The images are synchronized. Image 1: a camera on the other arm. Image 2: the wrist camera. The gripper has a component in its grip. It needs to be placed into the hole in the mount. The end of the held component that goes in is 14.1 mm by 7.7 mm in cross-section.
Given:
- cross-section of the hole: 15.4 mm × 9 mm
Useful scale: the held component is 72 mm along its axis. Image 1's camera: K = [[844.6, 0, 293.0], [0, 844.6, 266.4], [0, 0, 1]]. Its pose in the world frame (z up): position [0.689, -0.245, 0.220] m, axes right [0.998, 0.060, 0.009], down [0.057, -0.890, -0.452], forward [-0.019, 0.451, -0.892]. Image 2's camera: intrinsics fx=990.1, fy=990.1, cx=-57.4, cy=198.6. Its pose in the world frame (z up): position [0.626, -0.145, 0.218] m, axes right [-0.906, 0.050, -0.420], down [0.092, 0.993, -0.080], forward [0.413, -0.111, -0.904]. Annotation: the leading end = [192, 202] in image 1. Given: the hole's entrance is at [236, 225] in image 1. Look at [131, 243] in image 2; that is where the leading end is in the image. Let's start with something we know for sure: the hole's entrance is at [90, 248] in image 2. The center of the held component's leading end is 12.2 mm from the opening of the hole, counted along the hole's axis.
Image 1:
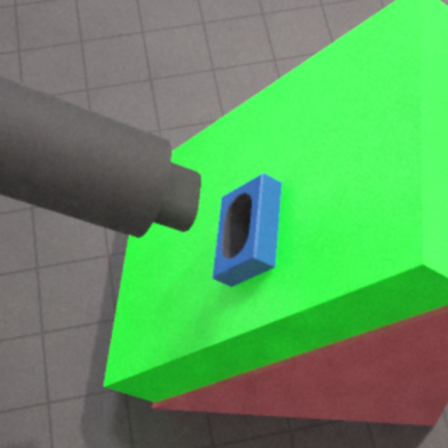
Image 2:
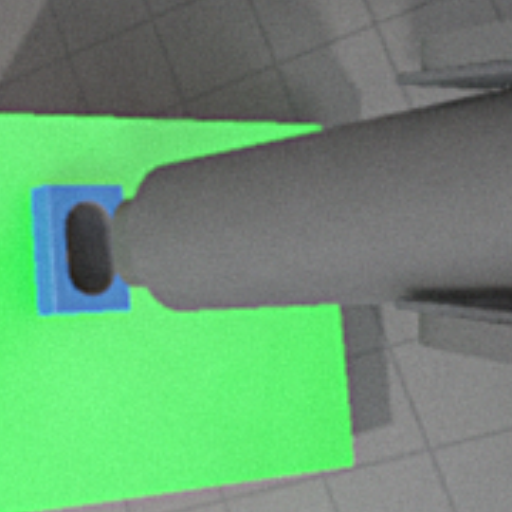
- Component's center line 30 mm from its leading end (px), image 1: [53, 154]
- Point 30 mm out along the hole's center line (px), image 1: [119, 168]
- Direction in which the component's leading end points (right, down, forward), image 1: [0.84, 0.28, 0.46]
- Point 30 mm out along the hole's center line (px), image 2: [204, 231]
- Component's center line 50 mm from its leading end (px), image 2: [443, 201]
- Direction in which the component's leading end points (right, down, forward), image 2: [-0.55, 0.13, 0.83]
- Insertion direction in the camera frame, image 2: [-0.39, 0.12, 0.91]
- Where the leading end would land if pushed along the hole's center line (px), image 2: [89, 249]
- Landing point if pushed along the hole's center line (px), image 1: [237, 224]
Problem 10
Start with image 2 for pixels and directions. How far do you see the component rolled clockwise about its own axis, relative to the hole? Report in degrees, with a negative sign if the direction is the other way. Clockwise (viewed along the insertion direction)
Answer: 0
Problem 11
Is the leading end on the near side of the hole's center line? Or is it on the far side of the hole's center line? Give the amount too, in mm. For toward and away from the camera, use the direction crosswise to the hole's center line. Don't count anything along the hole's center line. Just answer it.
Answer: Near side, 0.2 mm
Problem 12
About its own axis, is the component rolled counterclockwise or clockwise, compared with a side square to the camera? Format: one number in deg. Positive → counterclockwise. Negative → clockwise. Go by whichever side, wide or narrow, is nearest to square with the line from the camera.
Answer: -5
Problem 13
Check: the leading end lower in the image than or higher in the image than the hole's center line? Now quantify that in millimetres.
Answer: Lower, 0.2 mm
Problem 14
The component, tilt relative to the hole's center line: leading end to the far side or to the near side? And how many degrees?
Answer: Near side, 10°
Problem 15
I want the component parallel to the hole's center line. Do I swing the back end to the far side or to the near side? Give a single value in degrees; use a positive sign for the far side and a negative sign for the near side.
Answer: -10
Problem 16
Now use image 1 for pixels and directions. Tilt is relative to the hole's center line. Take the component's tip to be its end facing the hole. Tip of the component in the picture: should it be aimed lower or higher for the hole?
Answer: lower
